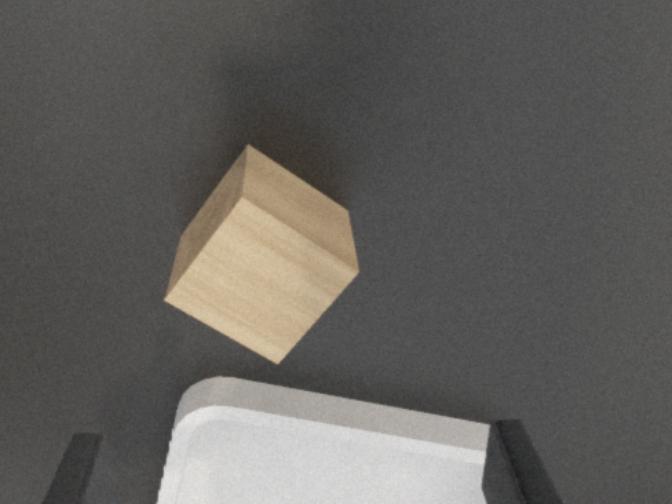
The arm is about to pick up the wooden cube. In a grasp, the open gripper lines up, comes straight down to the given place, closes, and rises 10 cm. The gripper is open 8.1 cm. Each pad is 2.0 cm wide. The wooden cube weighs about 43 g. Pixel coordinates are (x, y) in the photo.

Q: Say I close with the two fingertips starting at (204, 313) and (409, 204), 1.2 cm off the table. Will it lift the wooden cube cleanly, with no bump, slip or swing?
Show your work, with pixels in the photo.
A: Way in: clear.
The fingers overlap it by 2.9 cm from their tips.
Width at the pads: 4.7 cm
Once gripped, the pads press on it about 10° from head-on.
Weight: about 43 g
Center of mass: (262, 252), 1.4 cm horizontally from the middle of where it's gripped
The pads can hold that.
Answer: Yes
